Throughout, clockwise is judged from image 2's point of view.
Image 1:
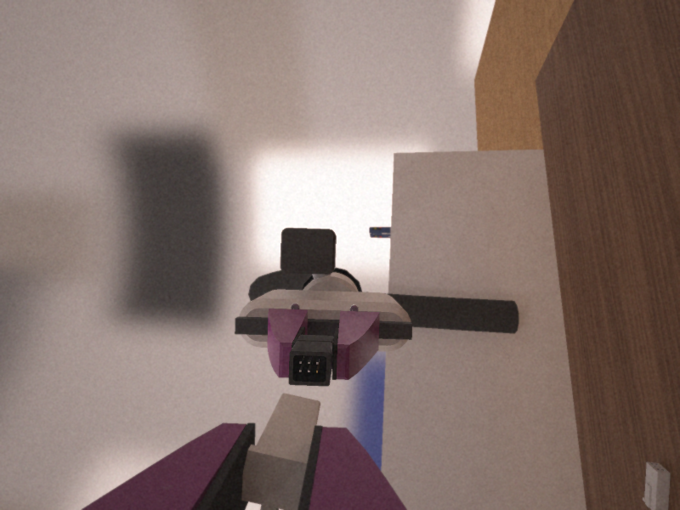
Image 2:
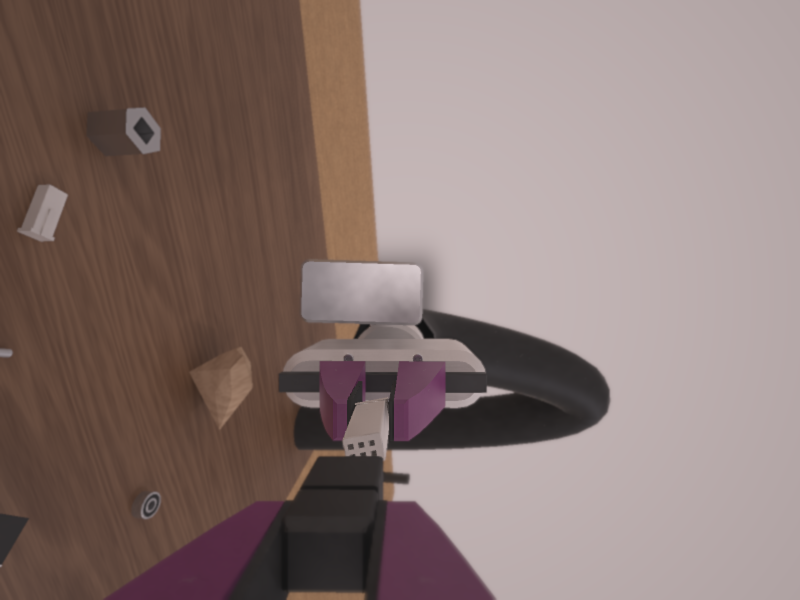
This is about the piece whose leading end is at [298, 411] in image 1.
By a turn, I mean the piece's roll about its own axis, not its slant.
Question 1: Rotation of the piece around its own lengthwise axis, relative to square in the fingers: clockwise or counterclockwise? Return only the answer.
counterclockwise

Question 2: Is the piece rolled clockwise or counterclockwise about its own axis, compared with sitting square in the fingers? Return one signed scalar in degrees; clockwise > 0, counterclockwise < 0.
-11

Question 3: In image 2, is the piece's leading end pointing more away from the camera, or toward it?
toward
